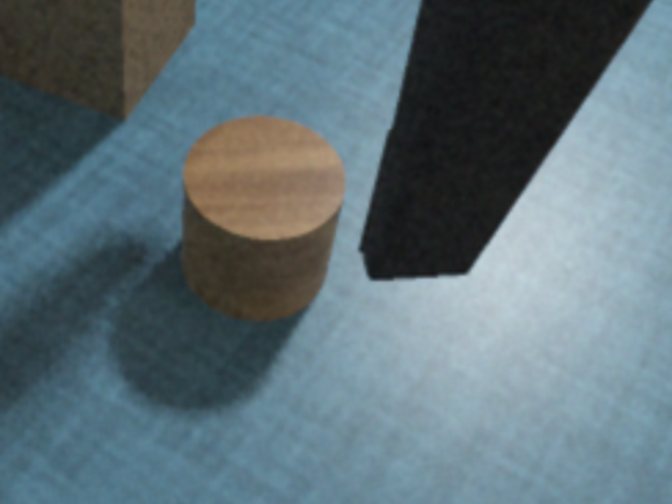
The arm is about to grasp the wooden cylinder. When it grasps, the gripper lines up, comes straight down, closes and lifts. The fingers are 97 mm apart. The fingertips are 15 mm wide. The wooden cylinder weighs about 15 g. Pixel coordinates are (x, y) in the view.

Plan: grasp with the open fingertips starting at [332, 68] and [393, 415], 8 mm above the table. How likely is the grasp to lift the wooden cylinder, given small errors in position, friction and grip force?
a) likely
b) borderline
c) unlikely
c
